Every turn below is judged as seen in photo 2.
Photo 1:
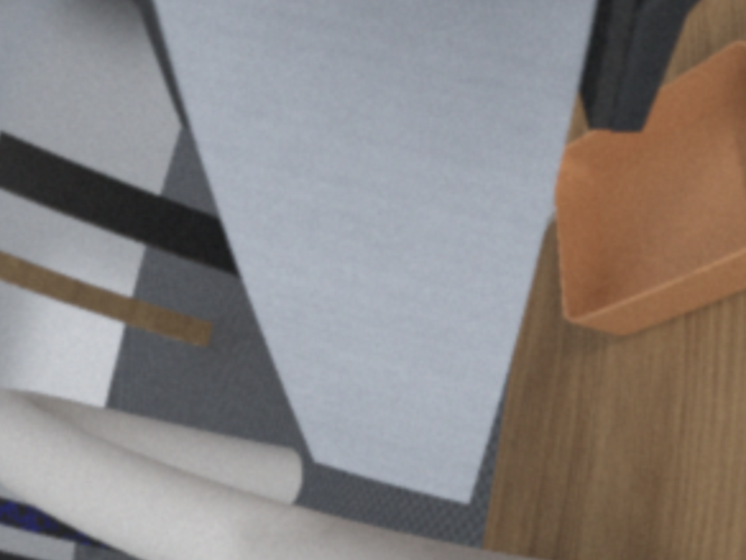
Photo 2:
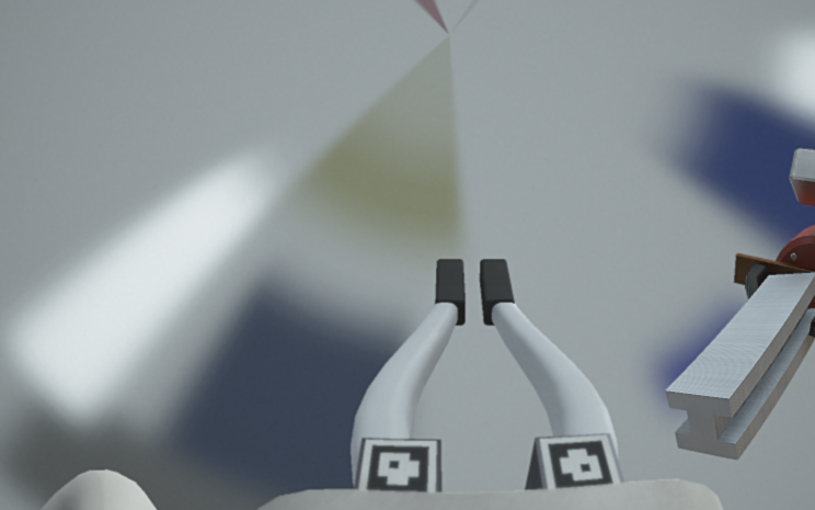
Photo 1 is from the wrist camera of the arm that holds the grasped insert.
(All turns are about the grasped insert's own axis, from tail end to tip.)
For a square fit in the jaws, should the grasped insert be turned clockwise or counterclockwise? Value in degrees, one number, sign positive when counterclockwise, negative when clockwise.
-15.7
